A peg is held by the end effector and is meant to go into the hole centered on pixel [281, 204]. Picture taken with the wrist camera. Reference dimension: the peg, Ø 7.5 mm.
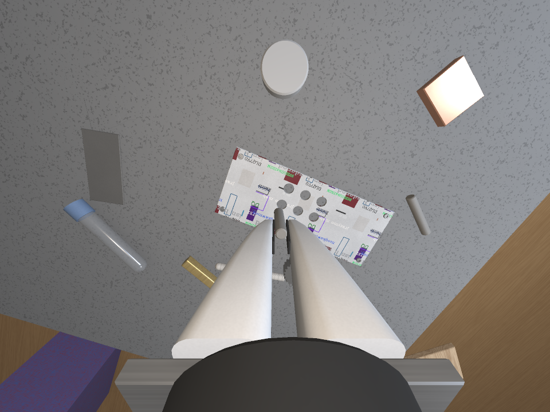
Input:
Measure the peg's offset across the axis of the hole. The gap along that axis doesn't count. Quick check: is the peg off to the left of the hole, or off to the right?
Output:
It's off to the left.
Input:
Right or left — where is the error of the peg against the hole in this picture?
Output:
Left
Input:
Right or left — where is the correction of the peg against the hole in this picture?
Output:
Right
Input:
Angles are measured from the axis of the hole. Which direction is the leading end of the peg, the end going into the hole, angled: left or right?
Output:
left
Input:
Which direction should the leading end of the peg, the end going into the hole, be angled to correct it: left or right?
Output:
right
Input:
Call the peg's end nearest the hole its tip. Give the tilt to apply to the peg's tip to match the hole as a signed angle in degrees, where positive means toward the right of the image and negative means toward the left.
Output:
+2°
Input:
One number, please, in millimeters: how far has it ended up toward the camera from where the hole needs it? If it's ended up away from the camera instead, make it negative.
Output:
-5 mm
